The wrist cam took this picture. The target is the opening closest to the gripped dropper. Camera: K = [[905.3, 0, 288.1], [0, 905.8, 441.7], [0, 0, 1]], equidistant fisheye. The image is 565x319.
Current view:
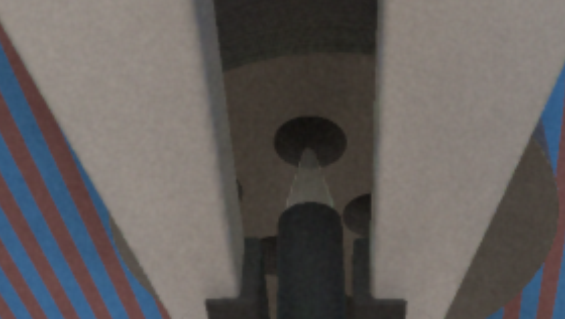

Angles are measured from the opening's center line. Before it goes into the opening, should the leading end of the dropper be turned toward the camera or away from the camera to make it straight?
toward
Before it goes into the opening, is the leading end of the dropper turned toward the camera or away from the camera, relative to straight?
away
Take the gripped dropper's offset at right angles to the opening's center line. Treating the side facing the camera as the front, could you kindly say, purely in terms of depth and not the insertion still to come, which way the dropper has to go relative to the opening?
Toward the front
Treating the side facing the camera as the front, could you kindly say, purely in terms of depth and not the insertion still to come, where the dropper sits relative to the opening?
Behind it
